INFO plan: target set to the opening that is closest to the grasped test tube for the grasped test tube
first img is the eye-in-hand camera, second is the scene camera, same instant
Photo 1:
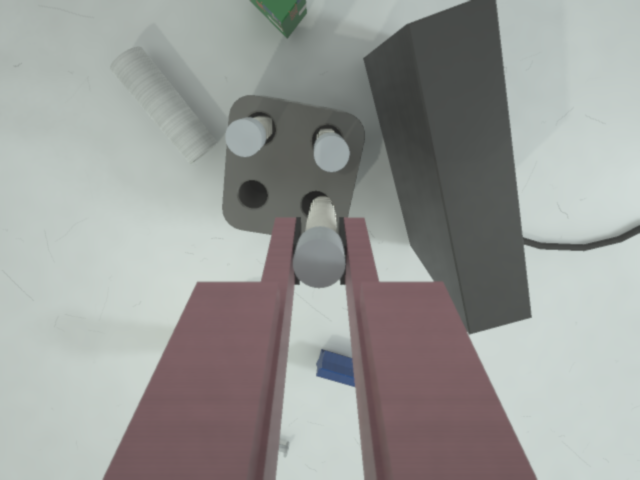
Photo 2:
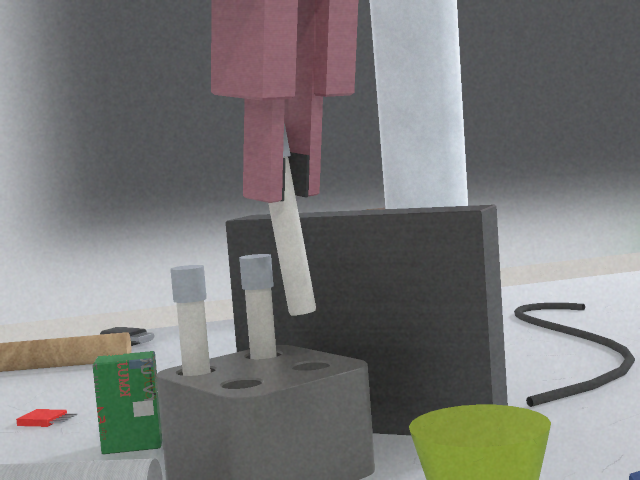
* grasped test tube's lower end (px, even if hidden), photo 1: (322, 207)
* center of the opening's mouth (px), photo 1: (315, 205)
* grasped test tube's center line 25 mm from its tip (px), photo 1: (321, 220)
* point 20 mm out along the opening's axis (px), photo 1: (316, 218)
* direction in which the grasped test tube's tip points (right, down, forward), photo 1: [0.02, -0.28, 0.96]
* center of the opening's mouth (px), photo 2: (310, 365)
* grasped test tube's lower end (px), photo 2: (302, 312)
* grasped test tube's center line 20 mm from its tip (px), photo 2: (293, 260)
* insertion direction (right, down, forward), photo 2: [0.08, 0.99, 0.10]
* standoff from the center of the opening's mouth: 19.2 mm
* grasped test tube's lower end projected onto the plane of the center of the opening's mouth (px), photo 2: (306, 362)
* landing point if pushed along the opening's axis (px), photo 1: (321, 196)

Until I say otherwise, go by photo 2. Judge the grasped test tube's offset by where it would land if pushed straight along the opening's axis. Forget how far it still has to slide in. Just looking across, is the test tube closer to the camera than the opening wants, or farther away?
farther away

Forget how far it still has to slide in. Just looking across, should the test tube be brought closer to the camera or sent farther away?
closer

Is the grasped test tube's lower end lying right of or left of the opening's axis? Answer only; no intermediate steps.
left

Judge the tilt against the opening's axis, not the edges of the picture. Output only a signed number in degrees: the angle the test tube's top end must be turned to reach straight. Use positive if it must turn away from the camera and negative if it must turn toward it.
-3

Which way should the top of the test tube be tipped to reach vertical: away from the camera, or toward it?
toward

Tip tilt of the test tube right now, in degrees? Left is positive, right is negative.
-6°
